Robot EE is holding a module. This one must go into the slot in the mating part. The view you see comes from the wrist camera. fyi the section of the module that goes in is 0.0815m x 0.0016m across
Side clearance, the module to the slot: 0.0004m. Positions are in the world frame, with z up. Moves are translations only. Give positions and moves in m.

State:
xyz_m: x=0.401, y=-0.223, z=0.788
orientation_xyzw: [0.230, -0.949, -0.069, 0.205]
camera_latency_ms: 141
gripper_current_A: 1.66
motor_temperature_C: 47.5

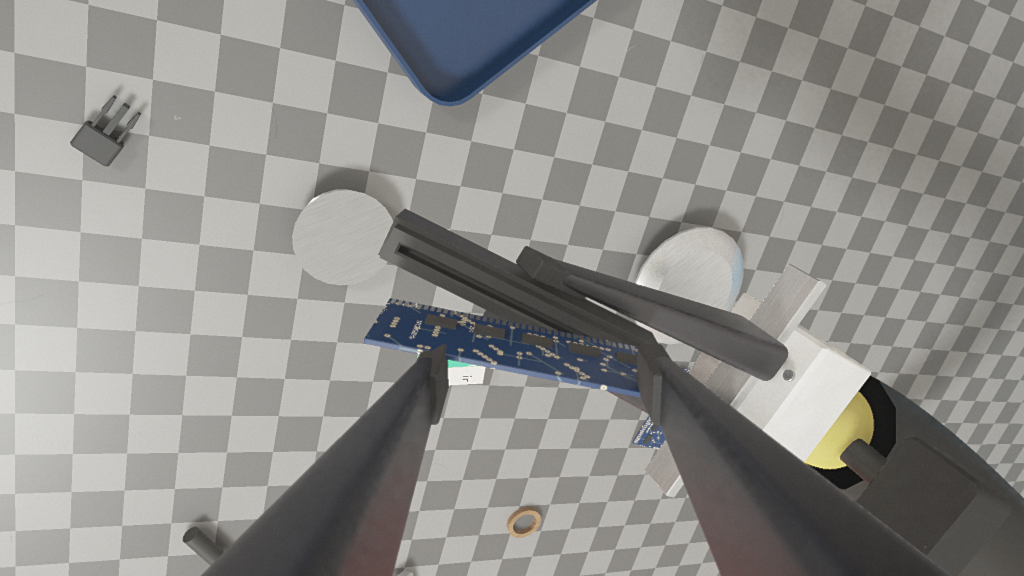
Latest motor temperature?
47.5 C

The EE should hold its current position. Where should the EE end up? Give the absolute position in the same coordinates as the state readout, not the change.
x=0.401, y=-0.223, z=0.788
